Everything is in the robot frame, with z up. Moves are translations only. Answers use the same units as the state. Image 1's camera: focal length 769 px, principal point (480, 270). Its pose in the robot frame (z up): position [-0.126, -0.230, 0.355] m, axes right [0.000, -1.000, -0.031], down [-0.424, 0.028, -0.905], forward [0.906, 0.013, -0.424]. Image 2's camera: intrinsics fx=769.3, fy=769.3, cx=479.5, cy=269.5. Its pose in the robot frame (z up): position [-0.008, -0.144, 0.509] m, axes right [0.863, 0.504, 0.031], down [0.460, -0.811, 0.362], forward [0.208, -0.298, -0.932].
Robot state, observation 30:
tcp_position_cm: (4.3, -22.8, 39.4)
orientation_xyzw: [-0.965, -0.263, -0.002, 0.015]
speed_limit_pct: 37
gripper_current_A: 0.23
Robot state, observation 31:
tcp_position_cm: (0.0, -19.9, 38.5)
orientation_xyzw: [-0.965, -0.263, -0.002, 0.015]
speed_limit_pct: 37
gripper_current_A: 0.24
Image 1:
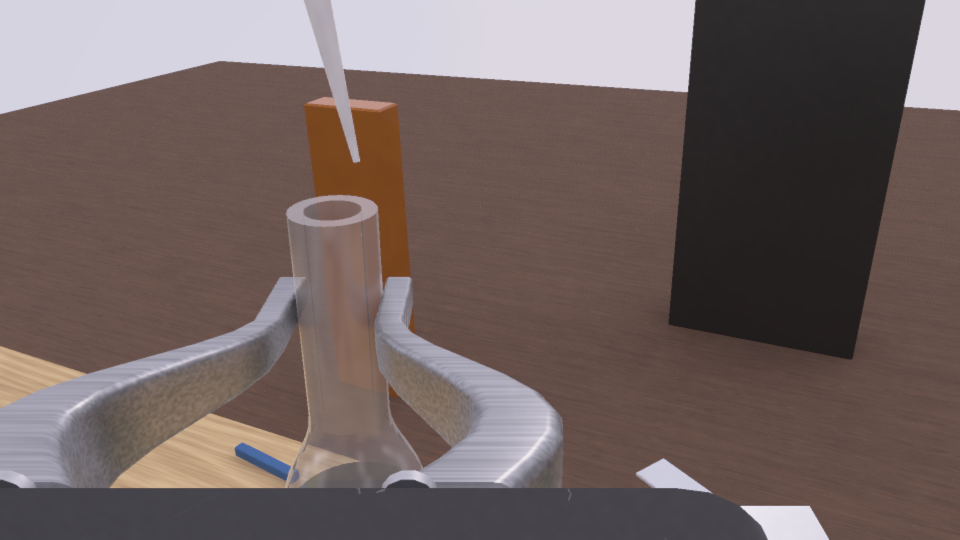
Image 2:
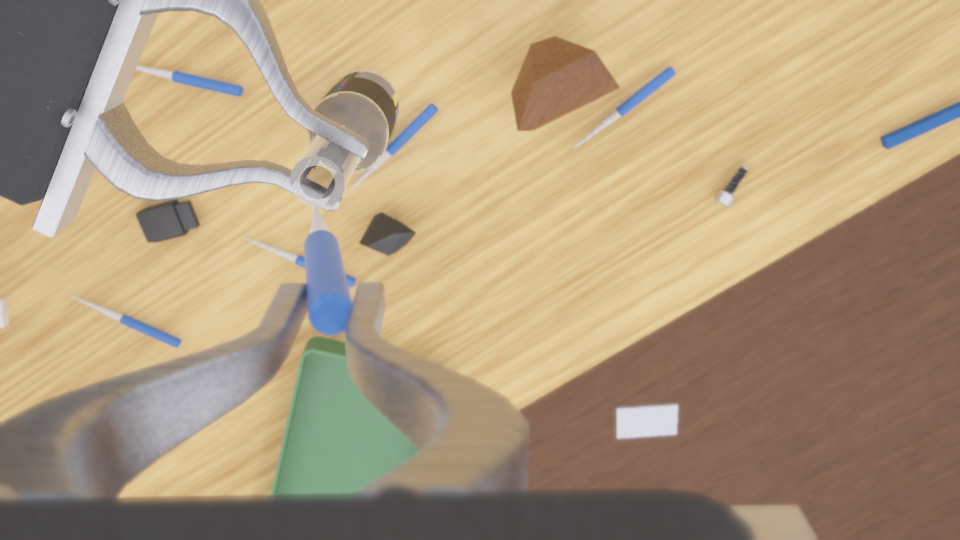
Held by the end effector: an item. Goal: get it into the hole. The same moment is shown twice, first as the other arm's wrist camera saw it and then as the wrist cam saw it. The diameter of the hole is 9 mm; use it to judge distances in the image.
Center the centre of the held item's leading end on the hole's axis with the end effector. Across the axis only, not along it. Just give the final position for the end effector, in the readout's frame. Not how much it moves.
(-0.3, -19.5, 38.5)
